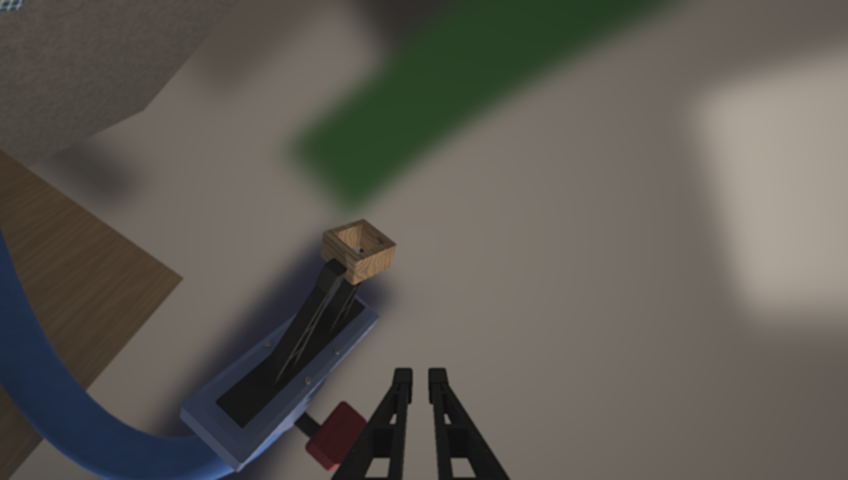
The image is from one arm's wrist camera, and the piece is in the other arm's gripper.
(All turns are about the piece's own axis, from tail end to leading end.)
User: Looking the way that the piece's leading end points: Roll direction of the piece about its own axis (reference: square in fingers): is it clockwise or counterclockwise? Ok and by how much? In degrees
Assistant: Counterclockwise, 15 degrees
